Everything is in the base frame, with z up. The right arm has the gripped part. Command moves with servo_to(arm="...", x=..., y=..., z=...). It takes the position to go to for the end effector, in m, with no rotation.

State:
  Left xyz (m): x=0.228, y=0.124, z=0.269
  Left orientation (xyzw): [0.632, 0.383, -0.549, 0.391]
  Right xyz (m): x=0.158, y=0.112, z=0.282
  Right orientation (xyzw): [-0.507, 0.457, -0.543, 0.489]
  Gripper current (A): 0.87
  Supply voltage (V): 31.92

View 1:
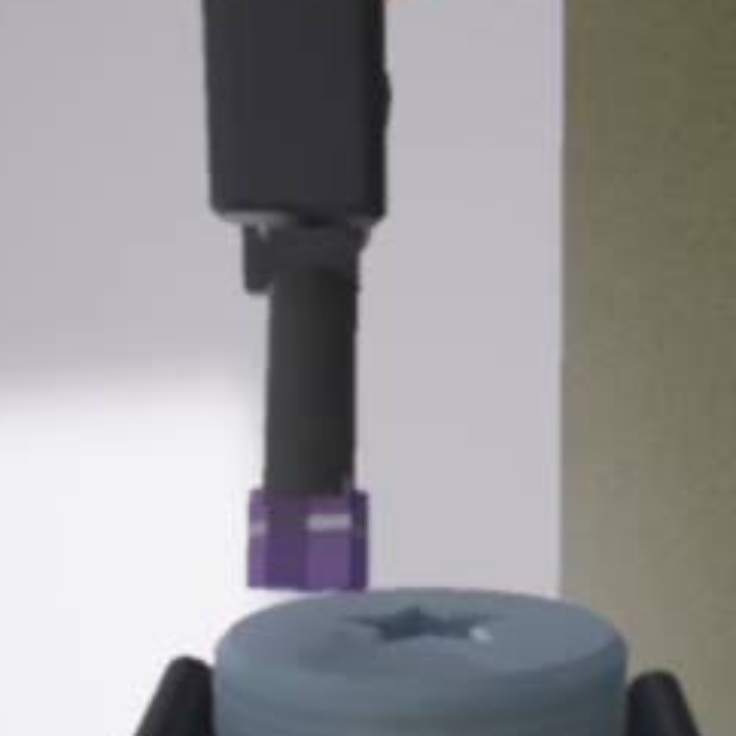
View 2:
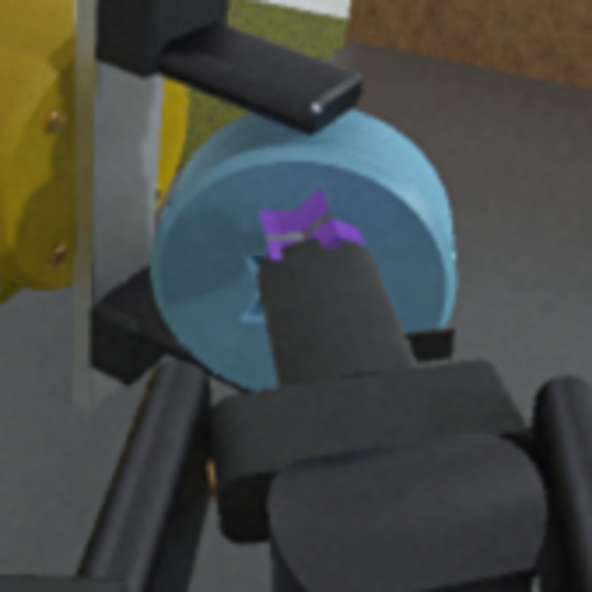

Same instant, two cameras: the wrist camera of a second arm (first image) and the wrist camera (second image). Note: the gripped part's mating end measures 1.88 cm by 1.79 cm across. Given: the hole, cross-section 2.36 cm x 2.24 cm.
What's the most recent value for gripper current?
0.87 A
